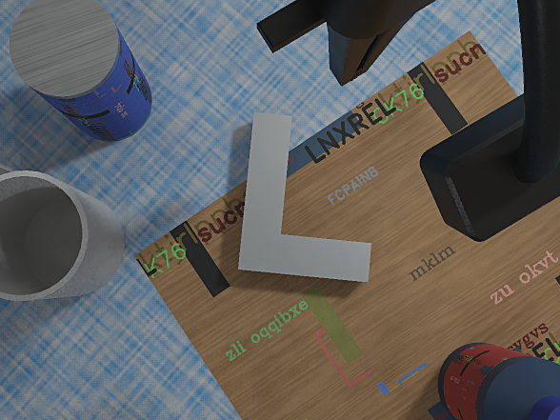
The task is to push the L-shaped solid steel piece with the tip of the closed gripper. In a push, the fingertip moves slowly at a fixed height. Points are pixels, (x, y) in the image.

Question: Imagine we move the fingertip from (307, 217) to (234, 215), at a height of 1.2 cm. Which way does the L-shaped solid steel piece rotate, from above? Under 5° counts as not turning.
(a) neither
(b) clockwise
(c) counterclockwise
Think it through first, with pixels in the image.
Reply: In the image, it goes mostly left.
The center of mass is at (285, 217).
The push's line passes through the center of mass.
Pushing left, through the center of mass, slides it with almost no turn.
Answer: a
